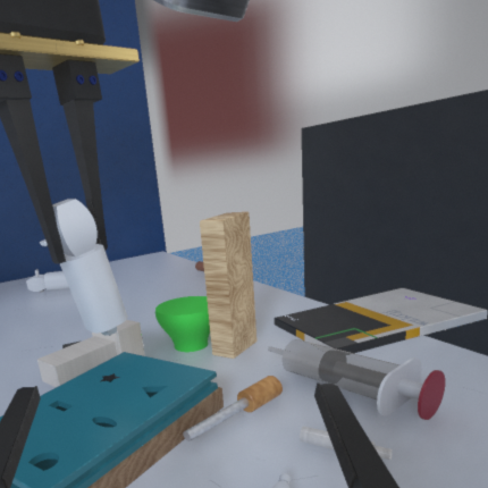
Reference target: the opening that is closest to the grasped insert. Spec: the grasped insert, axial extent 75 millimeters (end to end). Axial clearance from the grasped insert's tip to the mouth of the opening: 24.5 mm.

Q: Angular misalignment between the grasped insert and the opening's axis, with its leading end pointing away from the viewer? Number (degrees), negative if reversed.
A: 4.7

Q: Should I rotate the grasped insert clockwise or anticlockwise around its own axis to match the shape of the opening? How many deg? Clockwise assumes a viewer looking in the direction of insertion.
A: Can't tell exactly from this view: somewhere between 3.0 degrees anticlockwise and 33.0 degrees anticlockwise. I'd look again from closer, or from another side.

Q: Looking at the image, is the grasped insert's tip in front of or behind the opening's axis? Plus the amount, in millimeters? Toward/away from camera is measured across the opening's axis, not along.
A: Behind, 5.9 mm

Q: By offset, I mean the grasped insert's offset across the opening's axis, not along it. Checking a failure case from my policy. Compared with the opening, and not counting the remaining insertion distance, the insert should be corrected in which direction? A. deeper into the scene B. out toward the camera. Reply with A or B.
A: B

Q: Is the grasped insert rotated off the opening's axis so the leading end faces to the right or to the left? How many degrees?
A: Right, 9.4 degrees

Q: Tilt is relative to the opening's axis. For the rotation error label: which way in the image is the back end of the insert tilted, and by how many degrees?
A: Left, 9.4°
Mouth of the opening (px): [109, 378]
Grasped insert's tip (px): [110, 333]
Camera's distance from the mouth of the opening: 26.2 cm
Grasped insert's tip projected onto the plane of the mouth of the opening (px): [117, 372]
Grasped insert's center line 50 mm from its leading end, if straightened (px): [94, 244]
